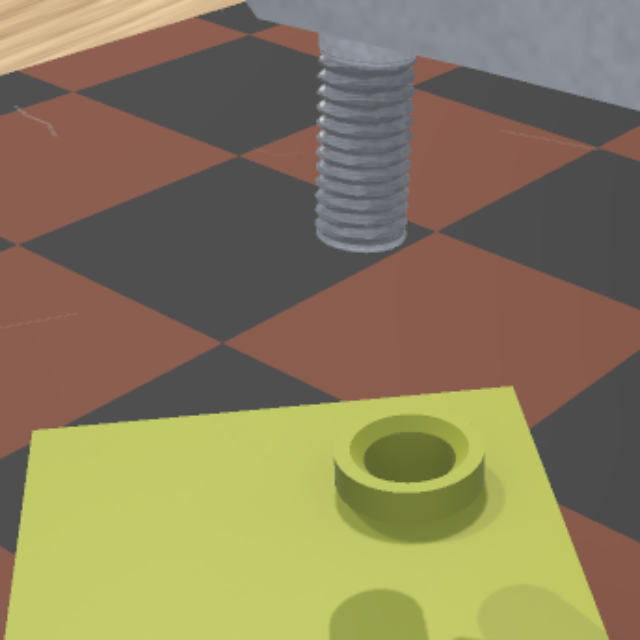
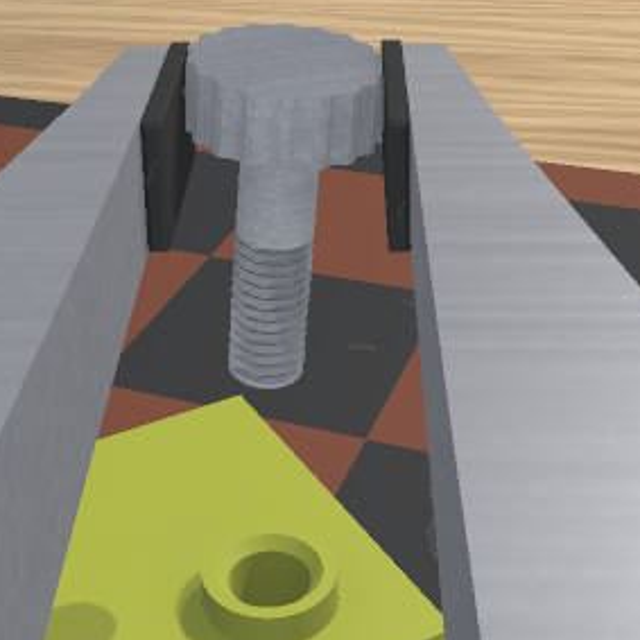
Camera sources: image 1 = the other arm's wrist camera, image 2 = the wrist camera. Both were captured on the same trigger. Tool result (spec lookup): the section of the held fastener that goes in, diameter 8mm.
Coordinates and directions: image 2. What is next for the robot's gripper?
Swing the held fastener's rear end 5° to the left and 3° away from the viewer, pivoting on its tip. Move the held fastener 4.0 mm toward the viewer. Then guide it straight in.

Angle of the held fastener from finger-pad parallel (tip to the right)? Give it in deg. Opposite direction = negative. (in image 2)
-6
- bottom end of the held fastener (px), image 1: (361, 236)
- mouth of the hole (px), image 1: (409, 447)
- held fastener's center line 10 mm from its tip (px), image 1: (365, 123)
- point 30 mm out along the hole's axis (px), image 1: (402, 149)
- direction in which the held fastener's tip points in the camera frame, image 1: [-0.11, 0.86, 0.49]
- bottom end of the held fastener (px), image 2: (265, 367)
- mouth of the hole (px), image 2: (269, 569)
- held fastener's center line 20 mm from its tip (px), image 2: (277, 193)
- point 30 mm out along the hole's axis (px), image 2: (259, 312)
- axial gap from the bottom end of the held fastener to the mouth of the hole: 21.3 mm
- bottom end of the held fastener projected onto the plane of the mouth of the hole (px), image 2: (271, 543)
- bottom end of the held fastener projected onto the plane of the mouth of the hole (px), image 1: (370, 438)

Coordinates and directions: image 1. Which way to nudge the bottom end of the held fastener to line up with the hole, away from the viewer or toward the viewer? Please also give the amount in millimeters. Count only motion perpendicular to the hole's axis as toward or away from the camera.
toward, 1.7 mm

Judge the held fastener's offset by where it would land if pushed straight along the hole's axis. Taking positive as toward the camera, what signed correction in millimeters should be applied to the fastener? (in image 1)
+1.7 mm
